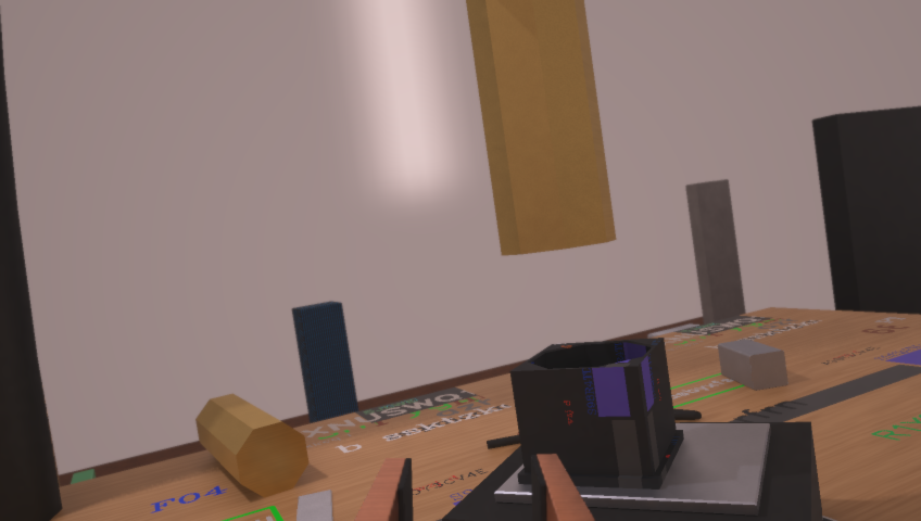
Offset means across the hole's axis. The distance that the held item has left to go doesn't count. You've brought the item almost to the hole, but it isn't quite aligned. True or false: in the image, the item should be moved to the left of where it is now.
False
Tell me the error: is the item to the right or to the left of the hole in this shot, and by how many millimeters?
To the left, 5.7 millimeters
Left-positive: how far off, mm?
5.7 mm
